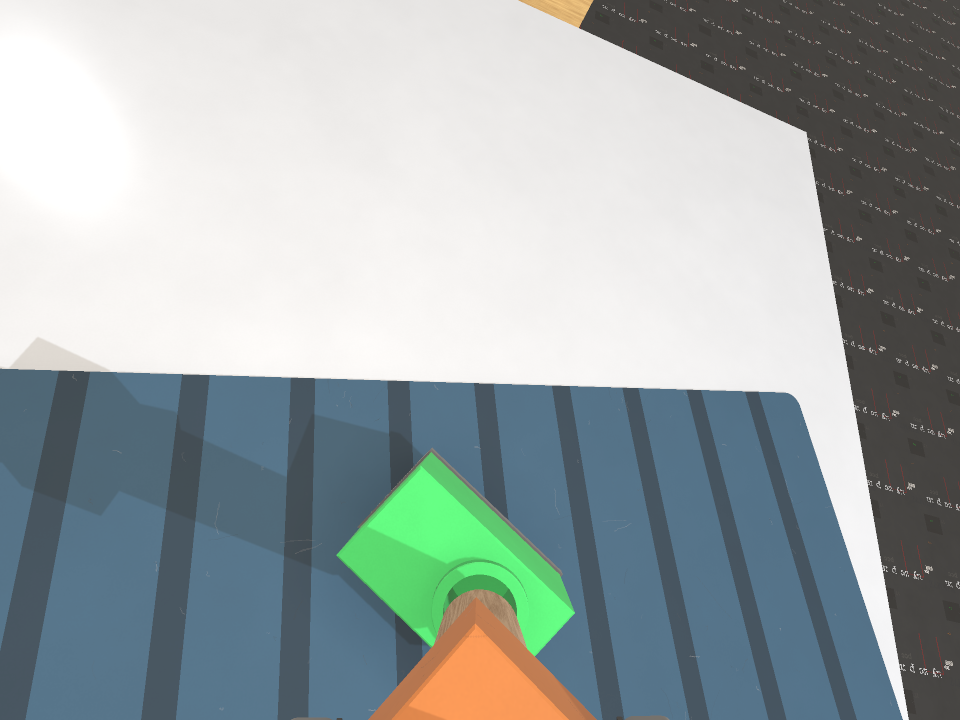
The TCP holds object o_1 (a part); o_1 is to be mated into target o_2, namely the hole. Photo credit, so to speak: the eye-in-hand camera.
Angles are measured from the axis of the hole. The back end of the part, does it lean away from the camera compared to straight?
No

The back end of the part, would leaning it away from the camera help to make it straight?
Yes

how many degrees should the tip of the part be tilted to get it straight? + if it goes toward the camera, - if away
+12°
